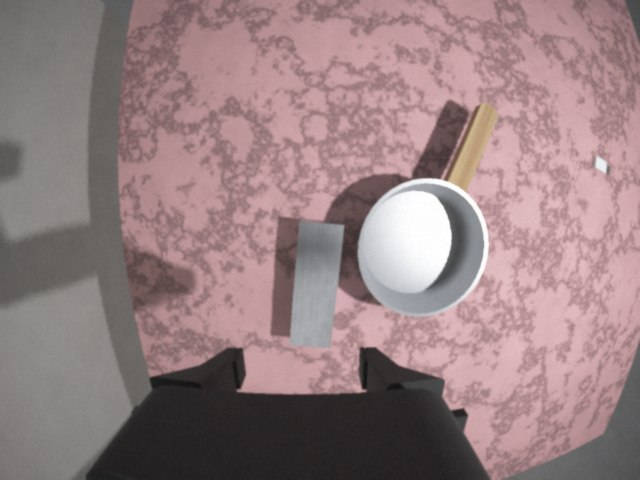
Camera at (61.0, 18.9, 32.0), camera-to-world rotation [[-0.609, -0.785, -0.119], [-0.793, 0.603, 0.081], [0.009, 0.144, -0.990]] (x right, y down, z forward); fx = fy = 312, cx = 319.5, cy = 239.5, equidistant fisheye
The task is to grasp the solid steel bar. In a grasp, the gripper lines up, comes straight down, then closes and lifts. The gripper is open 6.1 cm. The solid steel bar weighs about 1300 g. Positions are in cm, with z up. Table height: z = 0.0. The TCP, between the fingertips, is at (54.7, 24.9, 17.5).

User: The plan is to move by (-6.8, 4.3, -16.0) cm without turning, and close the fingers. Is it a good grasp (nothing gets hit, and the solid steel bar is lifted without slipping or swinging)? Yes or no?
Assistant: No

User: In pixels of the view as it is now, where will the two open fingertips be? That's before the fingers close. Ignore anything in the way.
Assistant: (288, 350) and (344, 349)

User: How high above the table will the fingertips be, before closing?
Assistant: 1.5 cm
